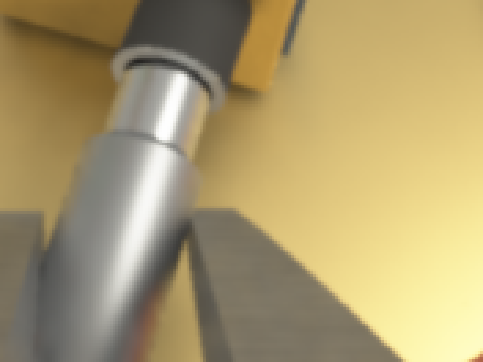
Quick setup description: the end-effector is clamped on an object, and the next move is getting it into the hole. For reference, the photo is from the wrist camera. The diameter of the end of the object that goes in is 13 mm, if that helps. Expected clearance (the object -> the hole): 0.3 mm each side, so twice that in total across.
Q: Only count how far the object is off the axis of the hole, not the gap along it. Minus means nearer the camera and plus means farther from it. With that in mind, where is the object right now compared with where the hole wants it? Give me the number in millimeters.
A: -1.9 mm
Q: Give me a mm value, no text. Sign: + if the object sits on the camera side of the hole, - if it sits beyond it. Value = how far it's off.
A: 1.9
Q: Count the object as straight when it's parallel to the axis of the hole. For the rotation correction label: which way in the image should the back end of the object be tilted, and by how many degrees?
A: Left, 3°
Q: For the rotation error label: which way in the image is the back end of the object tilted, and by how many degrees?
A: Right, 3°
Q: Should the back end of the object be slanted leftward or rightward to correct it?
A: It should be slanted leftward.
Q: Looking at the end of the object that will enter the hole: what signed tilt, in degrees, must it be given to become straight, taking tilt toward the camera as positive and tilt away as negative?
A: -2°
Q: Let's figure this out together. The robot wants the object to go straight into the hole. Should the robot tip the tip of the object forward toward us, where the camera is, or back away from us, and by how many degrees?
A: Back away from us, 2 degrees.
